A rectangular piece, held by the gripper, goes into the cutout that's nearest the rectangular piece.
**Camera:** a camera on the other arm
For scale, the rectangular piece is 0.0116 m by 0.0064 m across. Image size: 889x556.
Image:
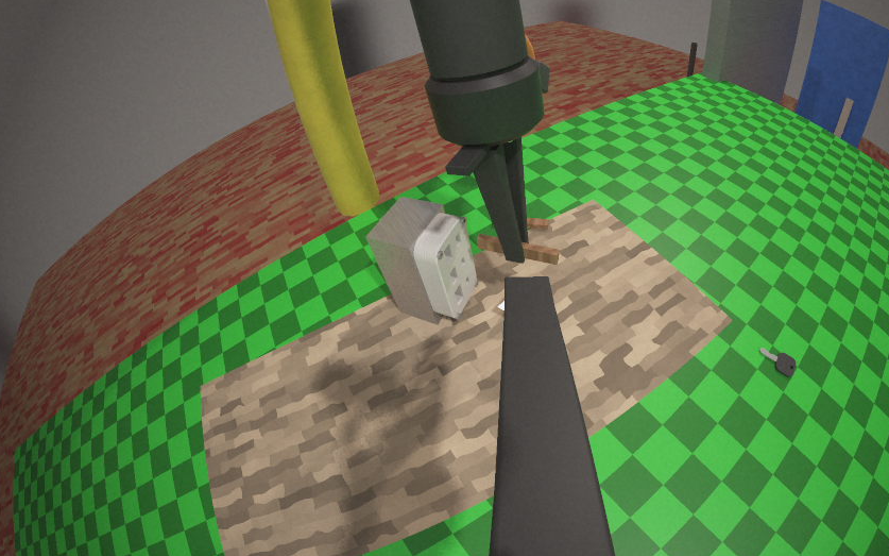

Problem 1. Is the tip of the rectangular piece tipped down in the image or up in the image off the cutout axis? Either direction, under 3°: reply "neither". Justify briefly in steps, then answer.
Tip at (478, 241)
50 mm back along its center line: (536, 253)
If it were straight, that would be at (535, 254)
The difference has a component of 1.5 px up in the image
At about 1.25 px/mm, that's 1.5 / 1.25 = 1.2 mm
Its back end leans asin(1.2 / 50) = 1° that way, so its tip points down in the image
Final answer: neither
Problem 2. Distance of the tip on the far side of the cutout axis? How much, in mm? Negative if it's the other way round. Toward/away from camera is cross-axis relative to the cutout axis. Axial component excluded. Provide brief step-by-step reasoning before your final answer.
Tip at (478, 241), cutout at (458, 239)
Gap along the axis ≈ 17.9 mm
Pushed straight in, it lands at (460, 236)
Its miss has a component of 1.1 px farther from the camera
Scale that way ≈ 0.5 px/mm
Offset = 1.1 / 0.5 = 2.2 mm
Final answer: 2.2
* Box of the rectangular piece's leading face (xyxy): [476, 233, 481, 248]
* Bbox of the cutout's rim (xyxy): [455, 232, 461, 247]
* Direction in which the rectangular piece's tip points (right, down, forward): [-0.94, -0.20, 0.28]
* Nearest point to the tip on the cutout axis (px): (477, 244)
